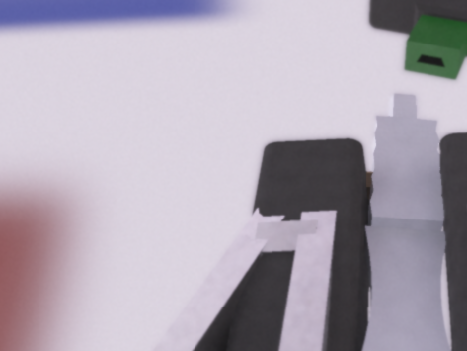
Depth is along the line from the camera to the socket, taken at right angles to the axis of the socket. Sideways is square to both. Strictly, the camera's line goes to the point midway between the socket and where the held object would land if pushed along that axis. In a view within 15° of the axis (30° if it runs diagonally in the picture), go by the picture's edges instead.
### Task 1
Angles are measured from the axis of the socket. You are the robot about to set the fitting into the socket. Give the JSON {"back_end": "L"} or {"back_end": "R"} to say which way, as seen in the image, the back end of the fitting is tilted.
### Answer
{"back_end": "R"}
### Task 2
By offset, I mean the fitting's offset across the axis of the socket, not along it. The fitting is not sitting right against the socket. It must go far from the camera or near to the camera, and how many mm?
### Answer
Far from the camera, by 3.0 mm.
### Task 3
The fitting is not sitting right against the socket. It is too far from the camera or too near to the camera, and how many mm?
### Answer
Too near to the camera, by 3.0 mm.
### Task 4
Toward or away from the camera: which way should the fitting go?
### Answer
Away from the camera
